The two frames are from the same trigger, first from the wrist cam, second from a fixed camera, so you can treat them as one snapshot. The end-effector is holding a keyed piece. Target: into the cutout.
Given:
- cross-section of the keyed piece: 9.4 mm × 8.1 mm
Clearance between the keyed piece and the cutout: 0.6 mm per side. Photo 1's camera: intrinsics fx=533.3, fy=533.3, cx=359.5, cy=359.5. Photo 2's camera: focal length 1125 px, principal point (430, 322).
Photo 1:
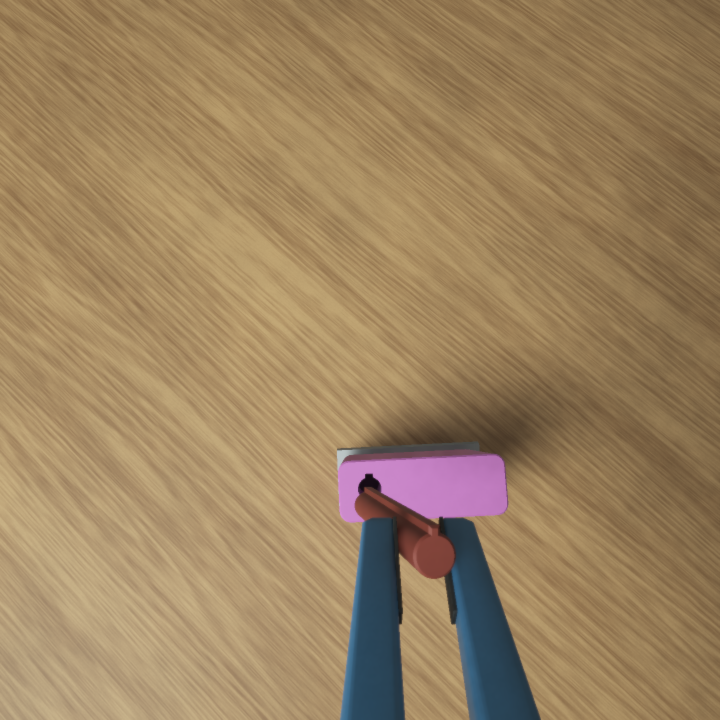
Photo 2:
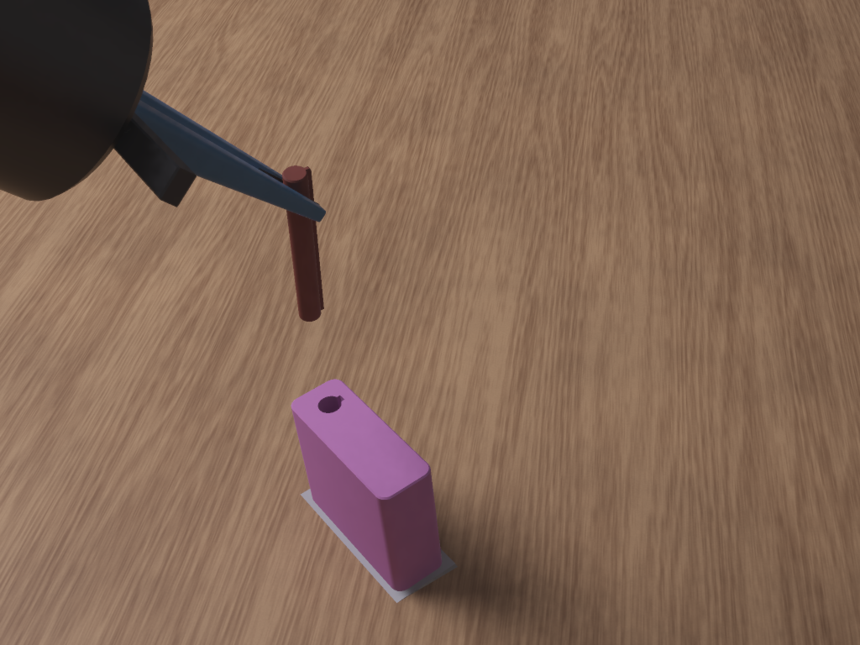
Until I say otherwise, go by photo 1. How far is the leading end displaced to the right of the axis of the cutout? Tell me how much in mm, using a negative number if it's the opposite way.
-1.6

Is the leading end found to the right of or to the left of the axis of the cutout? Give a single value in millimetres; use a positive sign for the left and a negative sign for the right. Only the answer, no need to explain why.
1.6
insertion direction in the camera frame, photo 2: [0.08, 0.75, 0.66]
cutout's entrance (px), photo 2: (329, 404)
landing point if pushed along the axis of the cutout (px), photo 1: (365, 488)
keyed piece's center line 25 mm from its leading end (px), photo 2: (304, 266)

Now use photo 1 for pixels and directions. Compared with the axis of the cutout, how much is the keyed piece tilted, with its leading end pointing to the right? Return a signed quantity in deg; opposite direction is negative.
-10

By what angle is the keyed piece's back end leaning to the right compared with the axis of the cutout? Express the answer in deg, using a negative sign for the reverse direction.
10
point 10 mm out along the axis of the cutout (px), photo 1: (370, 491)
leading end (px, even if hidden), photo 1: (367, 504)
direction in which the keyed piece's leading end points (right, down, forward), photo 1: [-0.17, 0.13, 0.98]
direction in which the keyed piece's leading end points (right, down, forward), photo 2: [-0.01, 0.65, 0.76]
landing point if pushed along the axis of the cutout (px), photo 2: (327, 402)
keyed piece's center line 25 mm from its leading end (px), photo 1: (384, 518)
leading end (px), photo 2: (310, 314)
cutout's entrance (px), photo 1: (369, 489)
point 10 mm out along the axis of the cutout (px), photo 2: (326, 386)
